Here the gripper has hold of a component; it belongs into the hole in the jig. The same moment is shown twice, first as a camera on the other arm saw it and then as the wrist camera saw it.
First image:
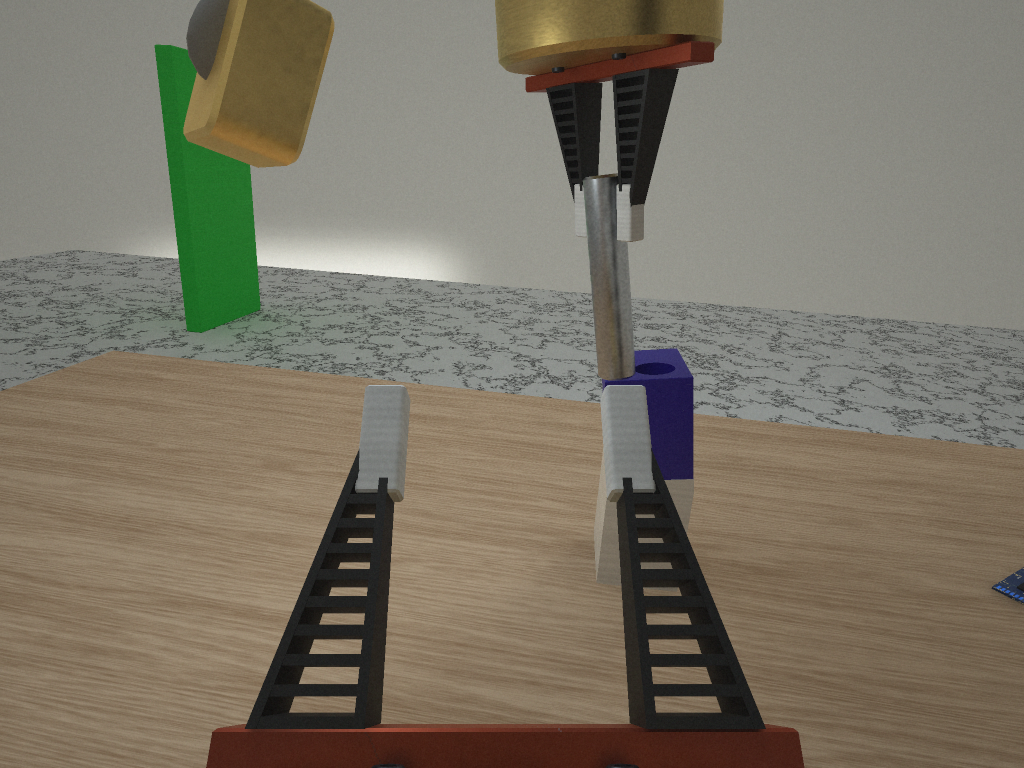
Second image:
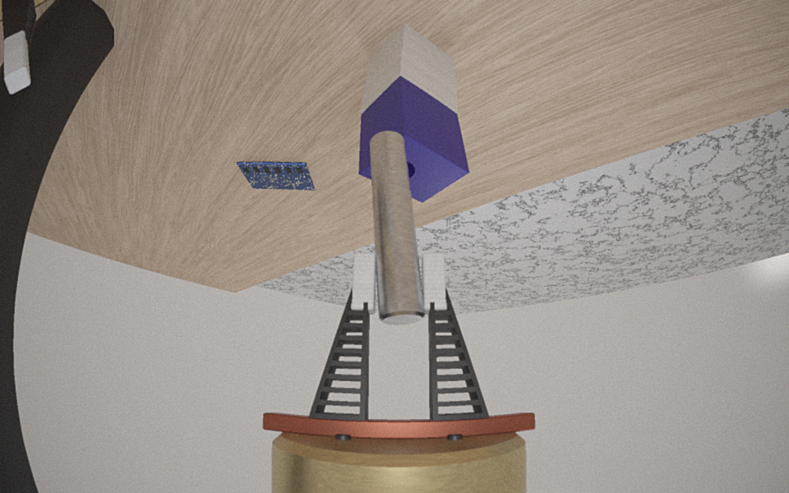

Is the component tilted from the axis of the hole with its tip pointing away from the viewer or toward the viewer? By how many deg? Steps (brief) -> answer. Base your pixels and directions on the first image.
If it were straight, the component would be seen about 72° from end-on
It's seen about 73° from end-on
Its back end leans 73 - 72 = 1° away from the viewer, so its tip points toward the viewer
So: Toward, 1°

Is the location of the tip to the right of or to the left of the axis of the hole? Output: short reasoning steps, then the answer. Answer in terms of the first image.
Tip at (617, 375), hole at (654, 368)
Gap along the axis ≈ 4.7 mm
Pushed straight in, it lands at (617, 385)
Its miss has a component of 37.5 px to the left
Scale that way ≈ 2.25 px/mm
Offset = 37.5 / 2.25 = 16.7 mm
So: Left

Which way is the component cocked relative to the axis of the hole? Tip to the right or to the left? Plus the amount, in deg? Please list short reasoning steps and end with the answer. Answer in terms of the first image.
Tip at (617, 375)
50 mm back along its center line: (608, 260)
If it were straight, that would be at (612, 260)
The difference has a component of 4.2 px to the left
At about 2.46 px/mm, that's 4.2 / 2.46 = 1.7 mm
Its back end leans asin(1.7 / 50) = 2° that way, so its tip points to the right
So: Right, 2°

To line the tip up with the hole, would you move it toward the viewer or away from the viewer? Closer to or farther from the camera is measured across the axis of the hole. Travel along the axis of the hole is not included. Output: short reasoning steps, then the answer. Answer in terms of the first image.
The first image: tip at (617, 375), hole at (654, 368)
The second image: tip at (387, 141), hole at (397, 171)
Let g be the gap along the axis, d the offset away from the first image's camera, and s the offset to the right in the first image
s ≈ -16.7 mm
In the first image it looks -2.8 mm out along the axis: 0.95 g + 0.3 d + 0.01 s = -2.8
In the second image it looks -4.3 mm across the axis (right is positive): 0.7 d - 0.72 s = -4.3
Solving: g = 4.6 mm, d = -23.3 mm
So: Away

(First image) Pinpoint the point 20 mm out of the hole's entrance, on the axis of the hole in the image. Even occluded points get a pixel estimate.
(653, 326)

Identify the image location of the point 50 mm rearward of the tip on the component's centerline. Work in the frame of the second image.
(394, 234)

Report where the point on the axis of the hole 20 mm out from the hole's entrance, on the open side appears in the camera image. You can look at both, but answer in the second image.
(399, 201)

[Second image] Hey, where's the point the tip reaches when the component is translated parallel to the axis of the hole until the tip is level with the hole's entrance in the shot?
(387, 134)
